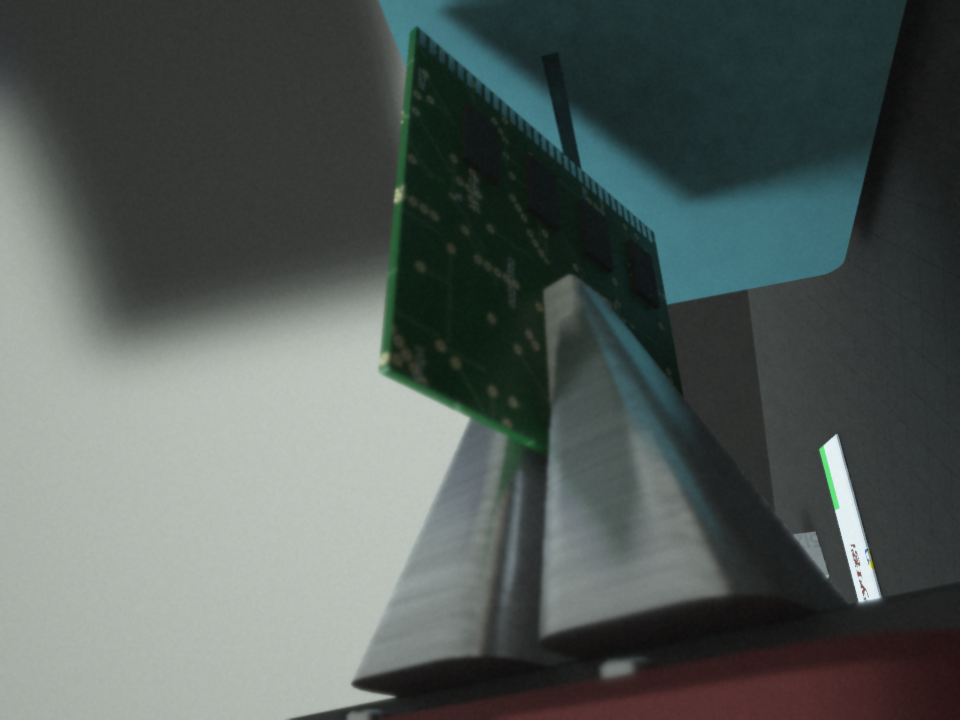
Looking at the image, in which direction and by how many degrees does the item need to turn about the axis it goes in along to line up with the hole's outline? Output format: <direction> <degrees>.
clockwise 30
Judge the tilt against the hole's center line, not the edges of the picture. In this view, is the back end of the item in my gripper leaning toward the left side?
Yes
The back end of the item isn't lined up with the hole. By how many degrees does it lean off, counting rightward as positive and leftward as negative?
-2°
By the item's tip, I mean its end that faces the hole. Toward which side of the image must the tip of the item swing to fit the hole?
Left
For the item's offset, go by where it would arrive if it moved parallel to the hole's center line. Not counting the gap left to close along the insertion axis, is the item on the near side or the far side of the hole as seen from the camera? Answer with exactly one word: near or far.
near
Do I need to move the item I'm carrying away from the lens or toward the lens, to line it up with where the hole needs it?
I need to move it away from the lens.
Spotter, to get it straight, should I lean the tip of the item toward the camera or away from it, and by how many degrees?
Toward the camera, 2°
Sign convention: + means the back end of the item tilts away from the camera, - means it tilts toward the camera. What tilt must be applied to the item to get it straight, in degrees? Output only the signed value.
+2
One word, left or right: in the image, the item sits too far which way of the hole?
left
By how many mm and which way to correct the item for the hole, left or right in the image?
4 mm right
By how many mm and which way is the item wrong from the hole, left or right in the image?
4 mm left
